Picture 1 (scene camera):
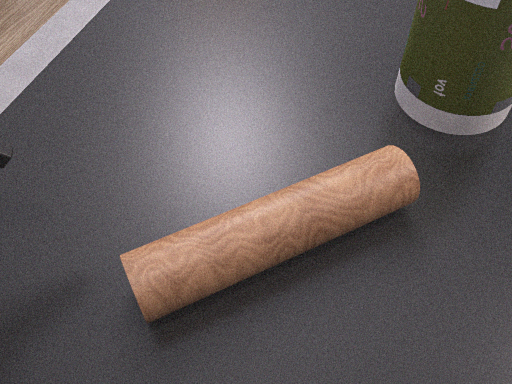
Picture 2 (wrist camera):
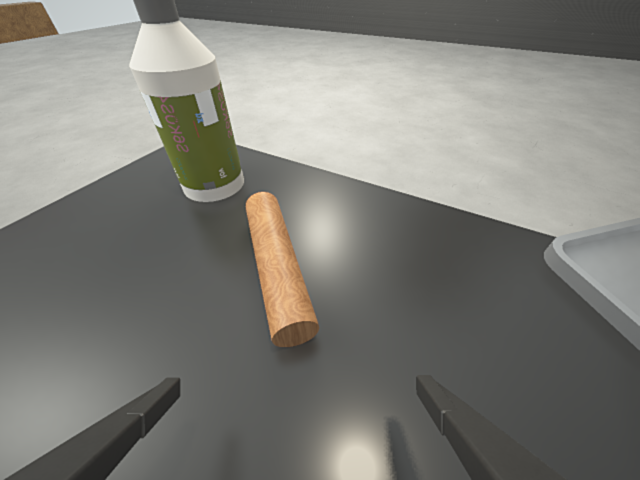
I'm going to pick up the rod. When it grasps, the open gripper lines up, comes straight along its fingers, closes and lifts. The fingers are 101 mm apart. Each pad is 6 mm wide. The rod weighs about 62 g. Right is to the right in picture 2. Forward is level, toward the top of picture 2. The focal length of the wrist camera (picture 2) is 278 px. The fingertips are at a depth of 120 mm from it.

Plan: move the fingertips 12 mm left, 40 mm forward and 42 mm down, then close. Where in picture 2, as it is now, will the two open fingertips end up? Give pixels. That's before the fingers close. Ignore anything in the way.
(207, 340) and (365, 338)

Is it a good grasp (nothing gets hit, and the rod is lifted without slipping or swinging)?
No.
